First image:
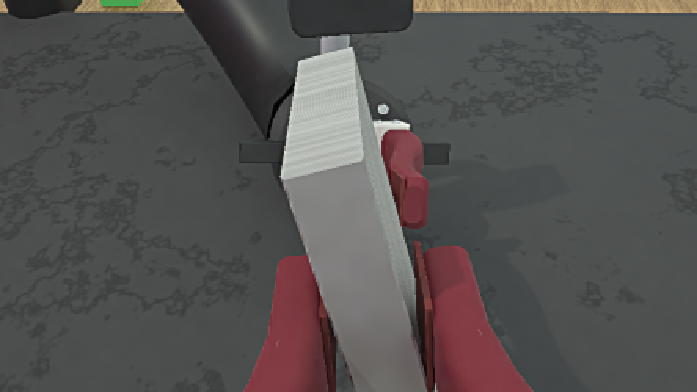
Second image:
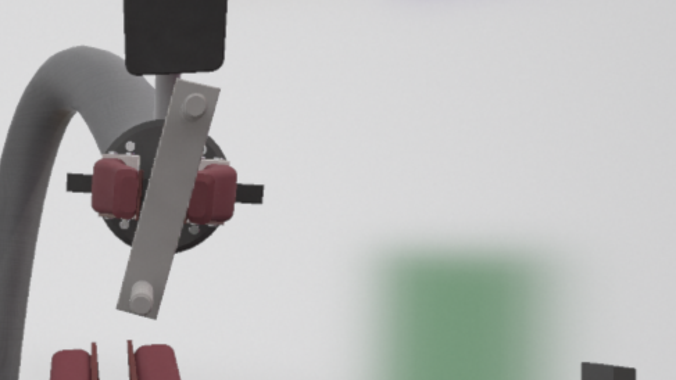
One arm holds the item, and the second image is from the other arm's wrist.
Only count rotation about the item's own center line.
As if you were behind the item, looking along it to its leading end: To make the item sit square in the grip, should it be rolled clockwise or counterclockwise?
clockwise

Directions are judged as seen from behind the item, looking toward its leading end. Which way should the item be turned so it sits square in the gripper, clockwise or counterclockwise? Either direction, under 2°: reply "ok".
clockwise

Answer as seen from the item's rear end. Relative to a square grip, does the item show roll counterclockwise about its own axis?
yes

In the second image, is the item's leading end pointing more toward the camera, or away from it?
toward
